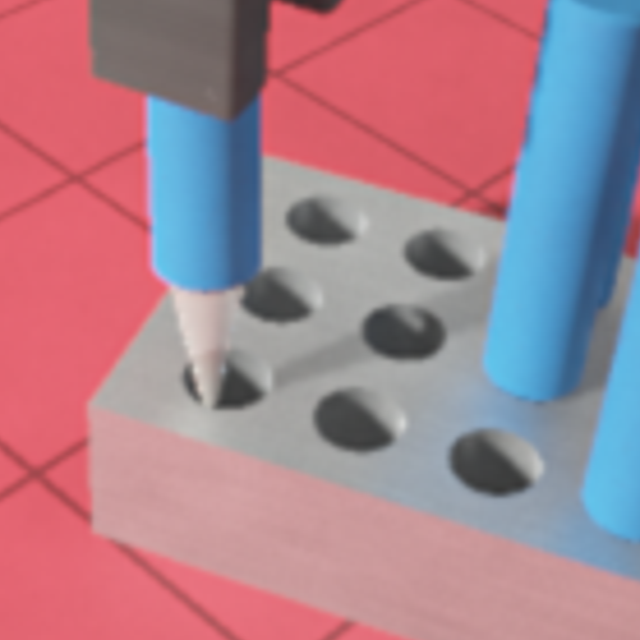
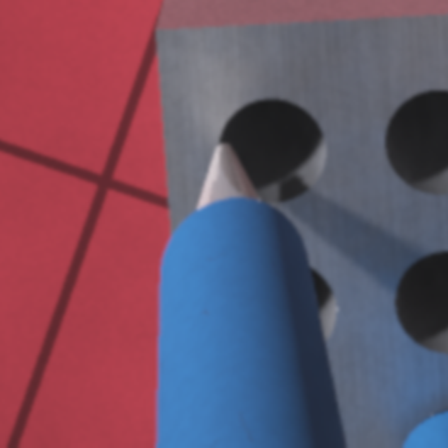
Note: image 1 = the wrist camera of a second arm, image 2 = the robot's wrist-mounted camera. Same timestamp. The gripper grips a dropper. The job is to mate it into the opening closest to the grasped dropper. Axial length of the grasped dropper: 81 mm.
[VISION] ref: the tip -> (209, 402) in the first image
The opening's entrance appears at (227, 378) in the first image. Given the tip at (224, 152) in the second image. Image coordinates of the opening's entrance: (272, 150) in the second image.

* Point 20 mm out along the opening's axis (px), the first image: (232, 263)
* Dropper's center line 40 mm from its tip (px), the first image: (205, 129)
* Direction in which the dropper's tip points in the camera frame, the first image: [-0.03, 0.84, 0.54]
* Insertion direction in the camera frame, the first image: [-0.08, 0.76, 0.65]
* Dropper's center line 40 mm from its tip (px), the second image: (248, 427)
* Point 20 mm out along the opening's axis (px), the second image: (267, 281)
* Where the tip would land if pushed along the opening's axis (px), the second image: (224, 151)
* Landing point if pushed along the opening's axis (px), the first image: (209, 403)
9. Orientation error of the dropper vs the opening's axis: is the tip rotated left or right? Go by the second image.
Left
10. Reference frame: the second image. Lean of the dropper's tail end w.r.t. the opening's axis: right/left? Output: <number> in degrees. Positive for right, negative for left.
6
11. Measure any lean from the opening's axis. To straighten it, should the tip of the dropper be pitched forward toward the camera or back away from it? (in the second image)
The tip should be pitched forward toward the camera.
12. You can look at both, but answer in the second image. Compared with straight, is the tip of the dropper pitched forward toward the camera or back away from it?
The tip is pitched back away from the camera.
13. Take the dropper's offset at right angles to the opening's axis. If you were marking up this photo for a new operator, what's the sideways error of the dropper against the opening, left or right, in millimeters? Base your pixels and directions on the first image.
Left, 2.2 mm
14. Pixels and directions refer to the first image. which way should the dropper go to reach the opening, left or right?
right
